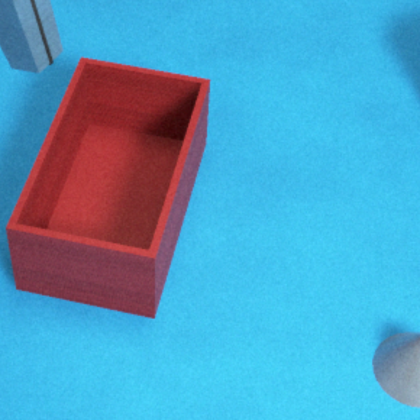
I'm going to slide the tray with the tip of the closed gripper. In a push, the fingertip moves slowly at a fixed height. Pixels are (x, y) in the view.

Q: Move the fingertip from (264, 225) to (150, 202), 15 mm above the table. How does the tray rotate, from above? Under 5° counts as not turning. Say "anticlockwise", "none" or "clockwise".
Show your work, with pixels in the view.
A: In the view, it goes mostly left.
The center of mass is at (116, 188). Projected to the push's height, it's at (116, 194).
The push's line passes through the center of mass.
Pushing left, through the center of mass, slides it with almost no turn.
Answer: none
